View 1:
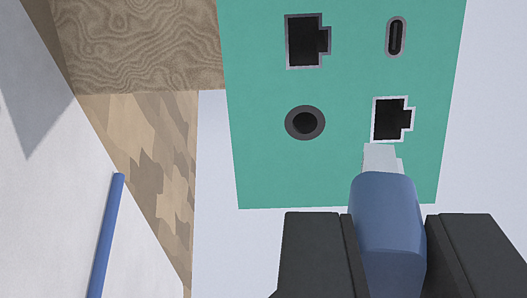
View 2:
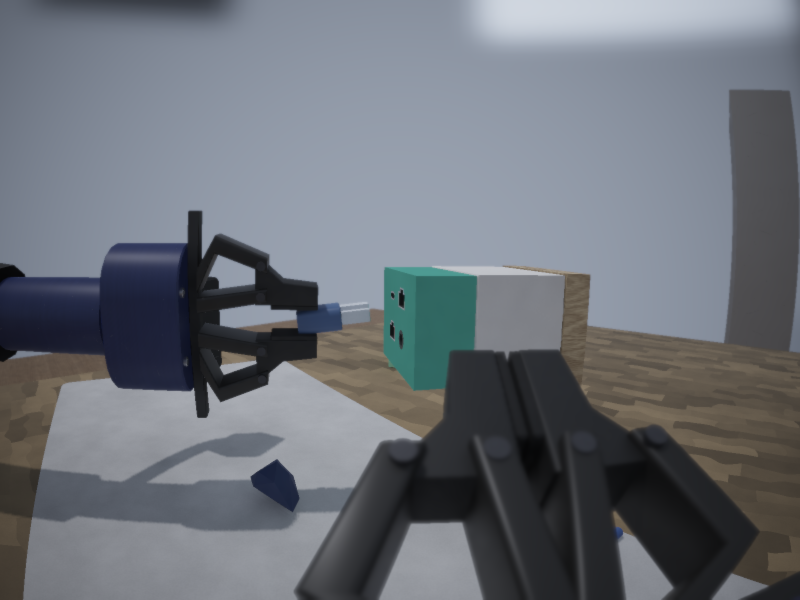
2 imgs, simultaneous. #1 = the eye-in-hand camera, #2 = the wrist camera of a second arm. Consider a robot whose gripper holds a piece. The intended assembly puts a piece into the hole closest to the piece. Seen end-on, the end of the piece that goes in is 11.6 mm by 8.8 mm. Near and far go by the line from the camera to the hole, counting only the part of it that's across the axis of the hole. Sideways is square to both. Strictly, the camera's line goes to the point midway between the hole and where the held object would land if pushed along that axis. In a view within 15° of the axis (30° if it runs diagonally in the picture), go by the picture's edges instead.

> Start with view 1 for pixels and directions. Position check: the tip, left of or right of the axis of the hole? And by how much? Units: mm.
6 mm left
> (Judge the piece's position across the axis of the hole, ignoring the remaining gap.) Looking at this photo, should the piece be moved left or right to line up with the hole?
It should be moved right.
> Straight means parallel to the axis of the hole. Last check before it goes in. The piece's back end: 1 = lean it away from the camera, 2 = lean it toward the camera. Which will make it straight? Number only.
1
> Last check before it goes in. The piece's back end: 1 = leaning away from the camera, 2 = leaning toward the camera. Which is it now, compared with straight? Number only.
2
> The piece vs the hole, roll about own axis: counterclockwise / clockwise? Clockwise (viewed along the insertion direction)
Clockwise
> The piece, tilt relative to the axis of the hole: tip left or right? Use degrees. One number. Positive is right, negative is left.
+5
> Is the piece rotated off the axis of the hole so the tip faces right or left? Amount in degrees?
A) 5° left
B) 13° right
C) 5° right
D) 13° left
C
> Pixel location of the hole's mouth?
[388, 119]
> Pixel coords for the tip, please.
[375, 164]
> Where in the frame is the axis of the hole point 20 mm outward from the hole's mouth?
[404, 162]
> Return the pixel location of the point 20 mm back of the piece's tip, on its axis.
[381, 217]
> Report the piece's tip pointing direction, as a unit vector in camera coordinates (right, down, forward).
[0.13, -0.51, 0.85]
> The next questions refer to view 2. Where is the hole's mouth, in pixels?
[401, 300]
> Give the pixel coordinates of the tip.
[368, 312]
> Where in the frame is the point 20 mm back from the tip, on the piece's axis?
[331, 317]
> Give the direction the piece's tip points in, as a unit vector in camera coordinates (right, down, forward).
[0.98, -0.11, 0.17]
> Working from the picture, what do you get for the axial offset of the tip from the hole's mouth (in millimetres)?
18
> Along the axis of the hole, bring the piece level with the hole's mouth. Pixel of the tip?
[402, 311]
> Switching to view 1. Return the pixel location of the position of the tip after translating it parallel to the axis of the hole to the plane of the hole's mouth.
[364, 126]
